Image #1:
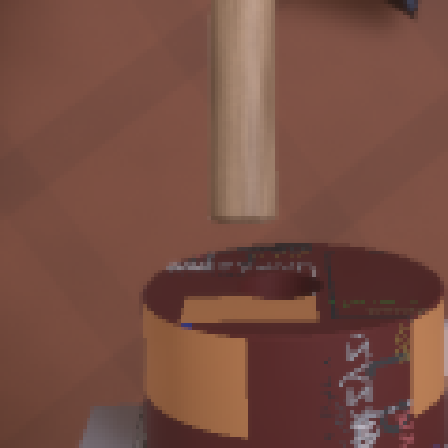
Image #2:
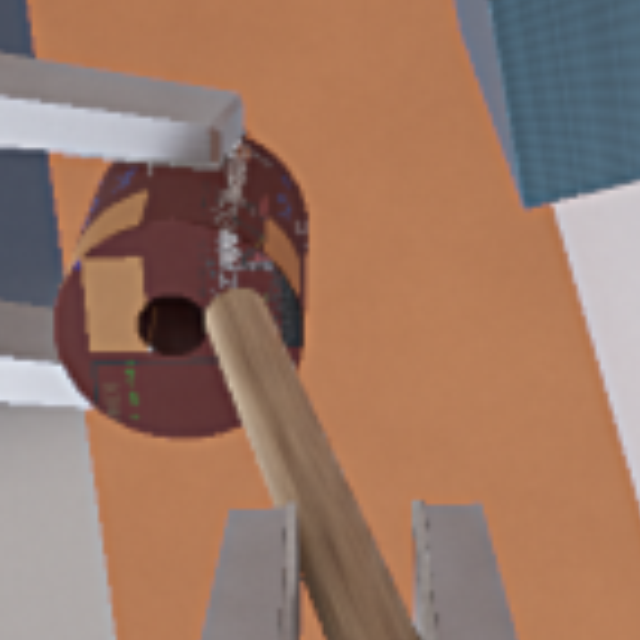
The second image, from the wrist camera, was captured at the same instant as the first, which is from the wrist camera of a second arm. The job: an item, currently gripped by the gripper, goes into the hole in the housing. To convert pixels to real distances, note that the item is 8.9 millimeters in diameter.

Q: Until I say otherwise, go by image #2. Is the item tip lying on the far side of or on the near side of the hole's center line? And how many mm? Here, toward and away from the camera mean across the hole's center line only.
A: near side, 7.0 mm

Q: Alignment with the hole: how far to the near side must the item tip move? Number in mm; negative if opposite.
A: -7.0

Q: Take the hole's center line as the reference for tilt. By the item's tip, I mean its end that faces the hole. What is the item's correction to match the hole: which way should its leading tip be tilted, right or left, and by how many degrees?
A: Right, 16 degrees

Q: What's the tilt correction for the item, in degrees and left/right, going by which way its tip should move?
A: 16° right

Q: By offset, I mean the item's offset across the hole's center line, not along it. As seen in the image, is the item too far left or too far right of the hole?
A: Too far right

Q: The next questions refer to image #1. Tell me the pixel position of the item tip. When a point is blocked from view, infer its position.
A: (242, 222)

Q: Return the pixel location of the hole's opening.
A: (281, 286)

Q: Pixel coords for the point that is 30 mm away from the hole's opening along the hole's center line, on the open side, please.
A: (275, 42)

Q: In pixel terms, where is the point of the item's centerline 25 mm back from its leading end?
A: (242, 34)

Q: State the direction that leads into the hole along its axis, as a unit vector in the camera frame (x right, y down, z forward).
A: [0.02, 1.00, 0.07]

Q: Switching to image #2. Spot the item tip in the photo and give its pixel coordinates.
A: (235, 313)

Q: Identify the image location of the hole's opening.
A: (172, 325)

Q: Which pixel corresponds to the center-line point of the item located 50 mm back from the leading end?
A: (332, 543)

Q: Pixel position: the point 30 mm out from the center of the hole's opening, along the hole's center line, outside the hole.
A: (146, 450)

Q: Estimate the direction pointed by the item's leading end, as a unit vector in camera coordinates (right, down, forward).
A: [-0.29, -0.34, 0.89]

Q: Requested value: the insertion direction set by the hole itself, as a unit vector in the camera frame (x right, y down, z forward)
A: [-0.01, -0.35, 0.94]

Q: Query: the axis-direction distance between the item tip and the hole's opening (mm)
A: 5.5 mm

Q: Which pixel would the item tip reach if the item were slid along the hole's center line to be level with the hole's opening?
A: (237, 294)

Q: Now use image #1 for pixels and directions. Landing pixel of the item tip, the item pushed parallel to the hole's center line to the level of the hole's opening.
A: (243, 263)
